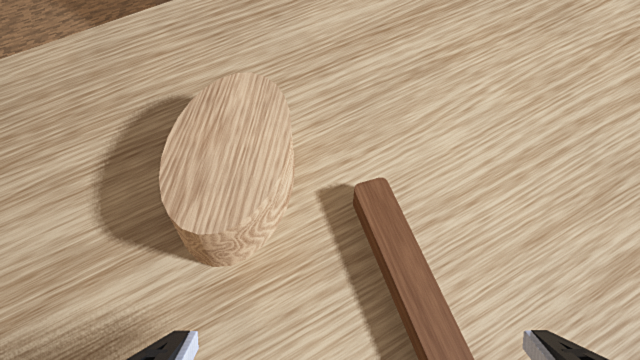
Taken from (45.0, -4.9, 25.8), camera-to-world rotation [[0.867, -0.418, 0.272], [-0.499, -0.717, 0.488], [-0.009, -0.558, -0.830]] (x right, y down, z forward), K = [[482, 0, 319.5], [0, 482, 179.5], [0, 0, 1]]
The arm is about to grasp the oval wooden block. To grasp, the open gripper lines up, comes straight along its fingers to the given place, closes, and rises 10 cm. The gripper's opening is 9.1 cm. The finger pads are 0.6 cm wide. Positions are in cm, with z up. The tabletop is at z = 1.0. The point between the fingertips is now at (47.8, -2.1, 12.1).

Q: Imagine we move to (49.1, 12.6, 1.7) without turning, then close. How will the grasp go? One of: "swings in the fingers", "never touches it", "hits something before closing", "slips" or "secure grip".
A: secure grip

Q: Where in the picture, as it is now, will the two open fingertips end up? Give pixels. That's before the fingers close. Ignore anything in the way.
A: (164, 166) and (312, 166)

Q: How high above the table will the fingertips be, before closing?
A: 0.7 cm

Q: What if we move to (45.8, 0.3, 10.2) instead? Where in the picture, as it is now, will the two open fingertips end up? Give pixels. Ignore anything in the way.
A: (127, 322) and (405, 321)
